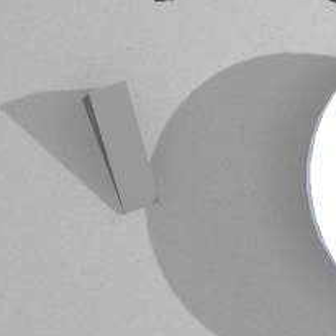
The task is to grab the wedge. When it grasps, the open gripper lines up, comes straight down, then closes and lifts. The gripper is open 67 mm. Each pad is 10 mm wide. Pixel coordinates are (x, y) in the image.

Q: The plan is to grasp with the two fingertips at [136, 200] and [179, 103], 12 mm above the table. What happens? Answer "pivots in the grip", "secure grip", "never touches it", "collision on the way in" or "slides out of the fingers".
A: slides out of the fingers
